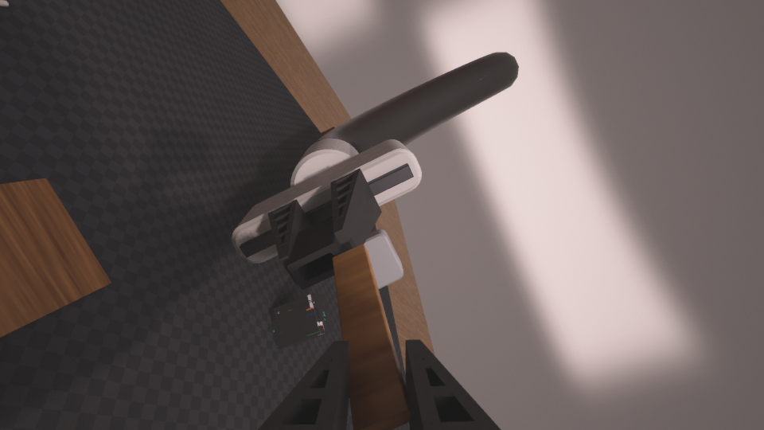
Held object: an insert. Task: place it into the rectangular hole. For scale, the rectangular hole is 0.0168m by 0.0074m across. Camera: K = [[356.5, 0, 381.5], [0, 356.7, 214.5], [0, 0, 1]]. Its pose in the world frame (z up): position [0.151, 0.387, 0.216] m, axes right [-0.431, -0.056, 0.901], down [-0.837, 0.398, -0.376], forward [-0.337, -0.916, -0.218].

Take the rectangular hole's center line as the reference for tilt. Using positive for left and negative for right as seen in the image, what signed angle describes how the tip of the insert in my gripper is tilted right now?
6.5°
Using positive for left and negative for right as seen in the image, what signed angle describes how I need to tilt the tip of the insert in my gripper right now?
-6.5°
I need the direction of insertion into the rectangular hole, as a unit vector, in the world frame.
[0.00, -0.99, -0.17]
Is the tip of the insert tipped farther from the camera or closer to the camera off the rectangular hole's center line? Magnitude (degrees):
closer, 9.4 degrees
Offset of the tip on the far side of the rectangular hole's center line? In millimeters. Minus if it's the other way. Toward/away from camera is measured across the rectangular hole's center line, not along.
-7
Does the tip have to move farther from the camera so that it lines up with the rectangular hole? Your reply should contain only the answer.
yes
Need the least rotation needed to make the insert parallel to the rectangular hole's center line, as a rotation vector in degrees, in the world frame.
[-1, 2, -11]
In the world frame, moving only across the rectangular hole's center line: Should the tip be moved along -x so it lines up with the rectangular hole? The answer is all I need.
no
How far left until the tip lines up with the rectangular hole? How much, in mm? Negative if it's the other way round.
13
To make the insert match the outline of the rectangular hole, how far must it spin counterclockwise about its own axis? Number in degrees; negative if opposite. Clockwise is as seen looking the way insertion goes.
2.1
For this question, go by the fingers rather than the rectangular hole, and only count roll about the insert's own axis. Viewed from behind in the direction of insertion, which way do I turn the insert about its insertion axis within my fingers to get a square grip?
Clockwise
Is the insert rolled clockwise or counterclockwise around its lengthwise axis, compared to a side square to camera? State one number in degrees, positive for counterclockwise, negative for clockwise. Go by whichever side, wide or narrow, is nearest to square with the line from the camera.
15.0
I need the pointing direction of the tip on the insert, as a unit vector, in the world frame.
[0.20, -0.96, -0.18]
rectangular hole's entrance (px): [318, 267]
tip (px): [350, 255]
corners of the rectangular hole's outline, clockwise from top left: [296, 268], [331, 251], [339, 265], [305, 281]
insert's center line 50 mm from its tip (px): [369, 350]
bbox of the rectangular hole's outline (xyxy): [296, 251, 339, 281]
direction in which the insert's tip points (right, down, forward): [-0.19, -0.48, 0.85]
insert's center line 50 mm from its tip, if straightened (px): [352, 329]
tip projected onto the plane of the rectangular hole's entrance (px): [350, 253]
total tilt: 11.4 degrees
